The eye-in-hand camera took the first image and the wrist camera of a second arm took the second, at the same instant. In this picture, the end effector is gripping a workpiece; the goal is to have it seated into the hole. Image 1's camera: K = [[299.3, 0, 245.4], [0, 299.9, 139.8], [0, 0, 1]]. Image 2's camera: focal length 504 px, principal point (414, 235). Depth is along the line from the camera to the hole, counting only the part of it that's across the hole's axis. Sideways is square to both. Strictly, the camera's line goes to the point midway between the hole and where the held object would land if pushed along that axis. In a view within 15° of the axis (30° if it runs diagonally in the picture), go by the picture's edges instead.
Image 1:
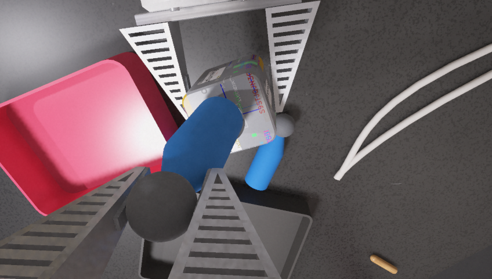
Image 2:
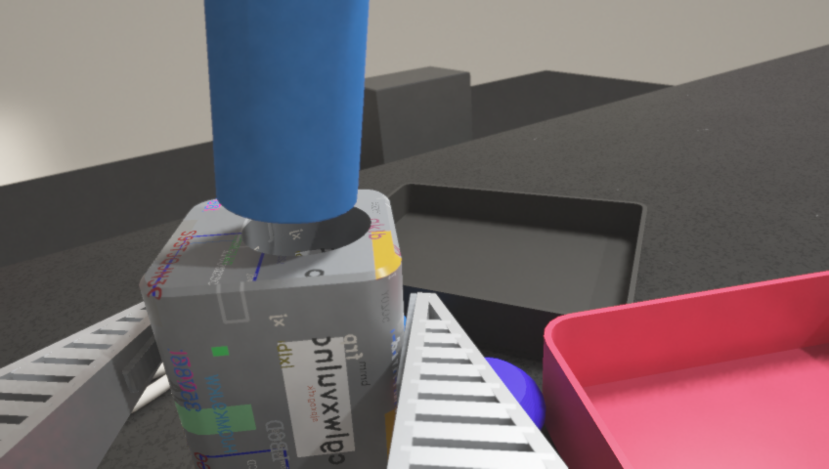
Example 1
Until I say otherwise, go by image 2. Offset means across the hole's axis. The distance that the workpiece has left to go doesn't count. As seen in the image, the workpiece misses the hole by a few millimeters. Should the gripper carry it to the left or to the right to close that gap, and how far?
To the right, 2.7 mm
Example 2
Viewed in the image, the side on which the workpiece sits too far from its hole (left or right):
Left
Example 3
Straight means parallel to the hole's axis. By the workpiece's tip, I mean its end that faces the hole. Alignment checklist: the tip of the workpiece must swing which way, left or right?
right
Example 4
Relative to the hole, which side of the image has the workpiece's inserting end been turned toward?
Left
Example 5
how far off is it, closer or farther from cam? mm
closer, 4.8 mm
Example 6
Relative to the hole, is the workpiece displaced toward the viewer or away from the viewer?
Toward the viewer
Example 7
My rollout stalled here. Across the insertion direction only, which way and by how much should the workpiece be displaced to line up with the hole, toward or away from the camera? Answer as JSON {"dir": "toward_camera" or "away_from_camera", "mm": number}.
{"dir": "away_from_camera", "mm": 4.8}
